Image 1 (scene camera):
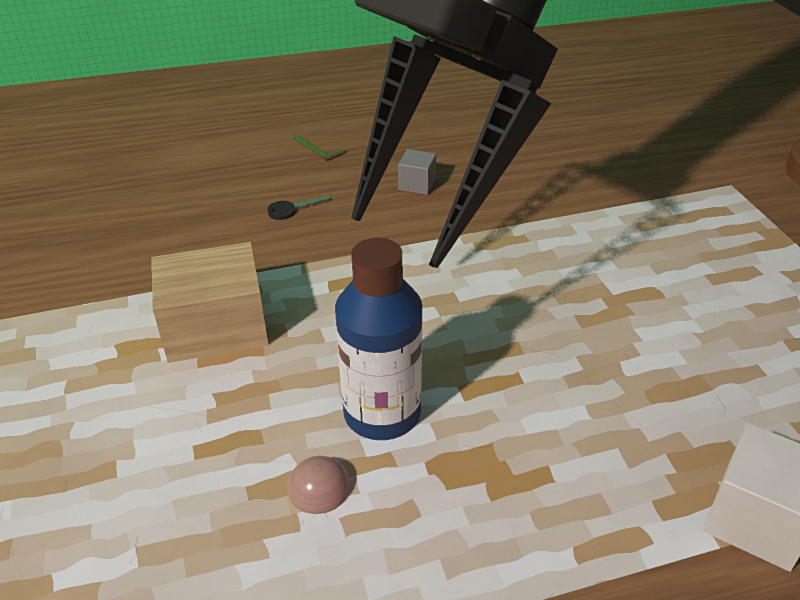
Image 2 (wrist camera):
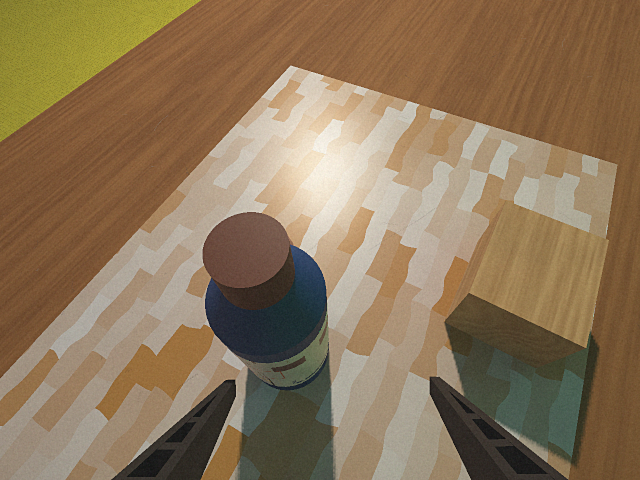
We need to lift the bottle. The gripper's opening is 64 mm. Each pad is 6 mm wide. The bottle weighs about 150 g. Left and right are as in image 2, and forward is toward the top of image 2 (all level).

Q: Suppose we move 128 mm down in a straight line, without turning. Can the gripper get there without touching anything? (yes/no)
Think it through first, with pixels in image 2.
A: Path of the gripper's tip: (331, 386) to (332, 417)
Height above the table: 102 mm to -26 mm
After 101 mm, a finger hits the table at (273, 418).
Answer: no
